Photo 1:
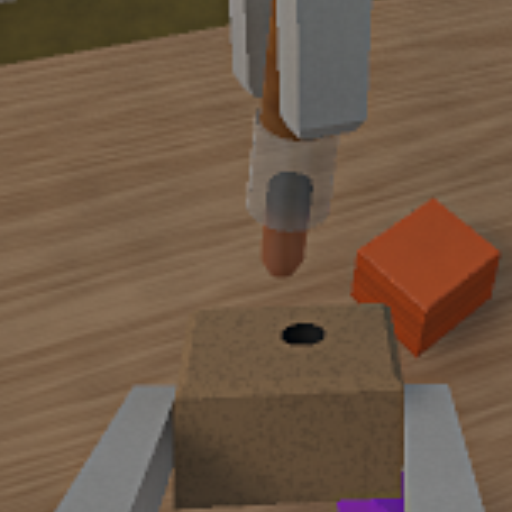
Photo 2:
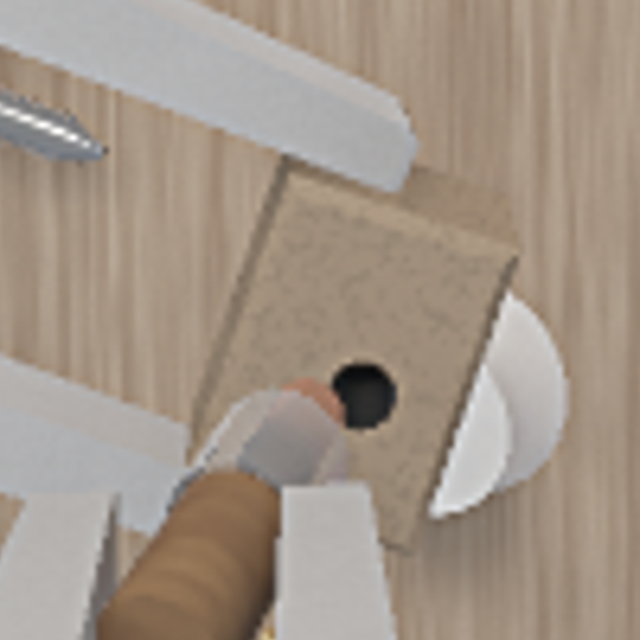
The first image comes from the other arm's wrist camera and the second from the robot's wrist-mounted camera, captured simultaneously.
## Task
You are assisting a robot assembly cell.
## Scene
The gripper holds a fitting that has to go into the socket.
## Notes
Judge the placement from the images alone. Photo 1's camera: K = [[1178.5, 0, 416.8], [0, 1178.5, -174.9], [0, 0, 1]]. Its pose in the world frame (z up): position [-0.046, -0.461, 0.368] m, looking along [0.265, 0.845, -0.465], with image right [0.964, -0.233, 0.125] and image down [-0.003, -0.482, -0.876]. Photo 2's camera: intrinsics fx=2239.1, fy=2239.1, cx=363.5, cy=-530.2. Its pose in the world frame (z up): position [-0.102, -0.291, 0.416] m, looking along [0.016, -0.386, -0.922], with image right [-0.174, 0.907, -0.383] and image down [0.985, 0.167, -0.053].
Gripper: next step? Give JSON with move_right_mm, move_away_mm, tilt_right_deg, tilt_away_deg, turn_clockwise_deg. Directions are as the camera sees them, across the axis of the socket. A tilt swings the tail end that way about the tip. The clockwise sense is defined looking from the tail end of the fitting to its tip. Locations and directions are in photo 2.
{"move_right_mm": 4.0, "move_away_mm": 4.8, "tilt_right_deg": 15, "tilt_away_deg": 0, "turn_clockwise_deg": 0}
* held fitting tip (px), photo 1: (281, 268)
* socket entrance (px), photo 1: (303, 334)
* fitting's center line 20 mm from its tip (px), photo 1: (295, 138)
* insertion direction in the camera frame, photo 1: [-0.02, 1.00, 0.08]
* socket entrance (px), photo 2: (361, 396)
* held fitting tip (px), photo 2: (315, 402)
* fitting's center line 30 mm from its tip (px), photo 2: (204, 584)
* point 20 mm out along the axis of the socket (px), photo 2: (366, 504)
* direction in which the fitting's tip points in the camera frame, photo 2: [0.24, -0.02, 0.97]
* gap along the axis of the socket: 12 mm
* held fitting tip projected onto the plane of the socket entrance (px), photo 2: (315, 343)
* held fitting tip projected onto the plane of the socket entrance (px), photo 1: (280, 356)

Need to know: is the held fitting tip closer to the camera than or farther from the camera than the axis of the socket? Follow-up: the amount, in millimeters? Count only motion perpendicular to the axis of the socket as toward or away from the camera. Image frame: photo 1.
closer, 5 mm

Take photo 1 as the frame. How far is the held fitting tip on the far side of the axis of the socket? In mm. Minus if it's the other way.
-5
